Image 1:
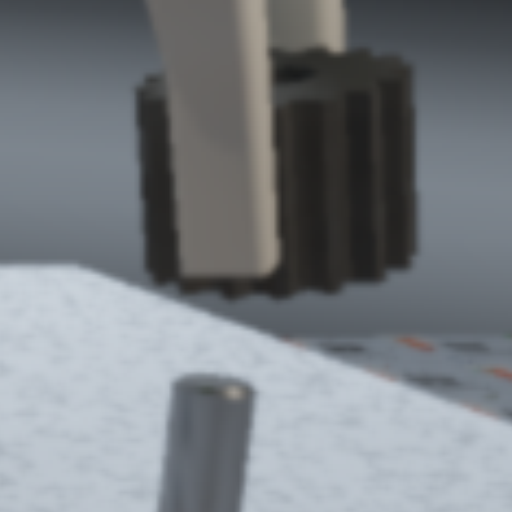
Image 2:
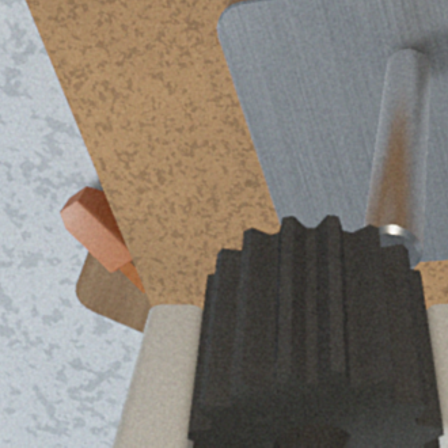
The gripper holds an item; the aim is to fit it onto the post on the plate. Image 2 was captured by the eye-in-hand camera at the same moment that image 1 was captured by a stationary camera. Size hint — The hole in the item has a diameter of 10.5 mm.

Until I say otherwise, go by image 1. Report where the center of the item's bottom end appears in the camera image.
(280, 262)
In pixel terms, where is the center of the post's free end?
(215, 380)
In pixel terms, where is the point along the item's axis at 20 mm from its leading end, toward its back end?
(273, 101)
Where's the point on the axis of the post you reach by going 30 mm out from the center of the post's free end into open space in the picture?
(246, 131)
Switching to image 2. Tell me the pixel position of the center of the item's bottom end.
(314, 289)
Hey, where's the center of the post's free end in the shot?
(391, 253)
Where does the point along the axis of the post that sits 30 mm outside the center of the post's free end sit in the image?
(375, 417)
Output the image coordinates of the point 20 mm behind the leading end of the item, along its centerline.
(315, 423)
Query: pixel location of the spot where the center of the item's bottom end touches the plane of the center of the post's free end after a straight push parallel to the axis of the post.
(326, 227)
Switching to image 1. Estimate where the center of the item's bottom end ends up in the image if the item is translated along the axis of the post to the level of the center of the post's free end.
(266, 370)
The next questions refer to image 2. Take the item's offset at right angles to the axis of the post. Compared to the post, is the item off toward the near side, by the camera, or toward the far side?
Toward the near side, 2.9 mm.
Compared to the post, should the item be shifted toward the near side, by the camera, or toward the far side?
Toward the far side, 2.9 mm.
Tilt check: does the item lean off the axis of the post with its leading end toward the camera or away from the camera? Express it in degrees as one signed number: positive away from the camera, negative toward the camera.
-7
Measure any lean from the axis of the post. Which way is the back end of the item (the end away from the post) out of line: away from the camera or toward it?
Away from the camera
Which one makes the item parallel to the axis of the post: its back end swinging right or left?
left
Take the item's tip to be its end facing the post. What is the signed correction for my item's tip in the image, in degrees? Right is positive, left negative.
10°
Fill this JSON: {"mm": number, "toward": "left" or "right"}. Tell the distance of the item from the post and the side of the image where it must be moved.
{"mm": 11.0, "toward": "right"}
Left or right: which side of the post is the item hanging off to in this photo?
left
